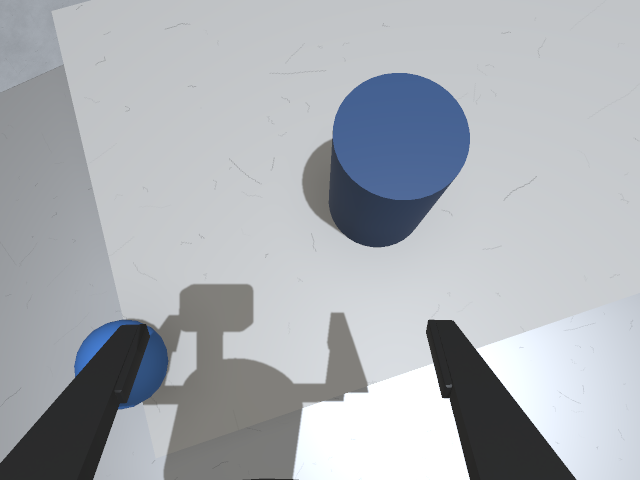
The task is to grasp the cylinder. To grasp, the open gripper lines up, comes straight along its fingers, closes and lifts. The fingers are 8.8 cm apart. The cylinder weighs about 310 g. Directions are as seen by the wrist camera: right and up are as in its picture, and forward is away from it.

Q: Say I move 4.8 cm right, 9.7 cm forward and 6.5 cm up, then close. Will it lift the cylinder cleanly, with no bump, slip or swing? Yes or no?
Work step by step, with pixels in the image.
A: Open fingertips: (308, 169) and (478, 167)
Their height above the table: 7.9 cm
Way in: clear.
The fingers overlap it by 3.5 cm from their tips.
Width at the pads: 6.2 cm
Once gripped, the pads press on it about 10° from head-on.
Weight: about 310 g
Center of mass: (386, 173)
The pads can hold that.
Answer: Yes
